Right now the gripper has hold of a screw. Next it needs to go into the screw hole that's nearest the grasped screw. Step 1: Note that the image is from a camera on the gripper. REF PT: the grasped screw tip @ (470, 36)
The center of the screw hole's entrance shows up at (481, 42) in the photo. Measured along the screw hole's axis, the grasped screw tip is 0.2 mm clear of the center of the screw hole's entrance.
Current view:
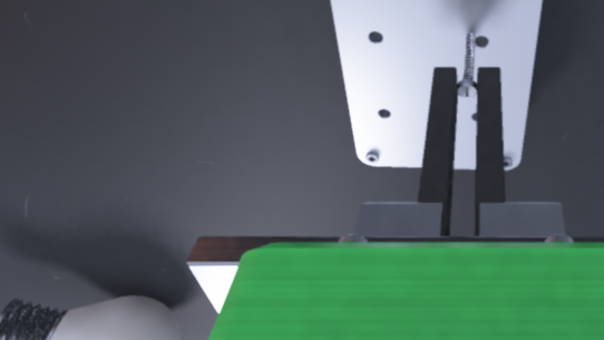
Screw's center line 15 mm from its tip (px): (468, 70)
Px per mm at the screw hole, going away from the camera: 2.7
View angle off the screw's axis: 40 degrees
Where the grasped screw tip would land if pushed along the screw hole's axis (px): (470, 35)
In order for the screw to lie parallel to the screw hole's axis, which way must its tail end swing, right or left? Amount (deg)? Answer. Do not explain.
1 degree right
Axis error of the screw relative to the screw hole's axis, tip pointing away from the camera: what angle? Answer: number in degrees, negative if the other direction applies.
-4
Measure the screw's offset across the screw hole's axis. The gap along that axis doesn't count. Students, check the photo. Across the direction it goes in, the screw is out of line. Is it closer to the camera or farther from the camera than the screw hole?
Closer
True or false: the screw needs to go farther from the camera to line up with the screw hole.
True
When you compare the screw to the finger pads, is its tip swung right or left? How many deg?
1 degree right
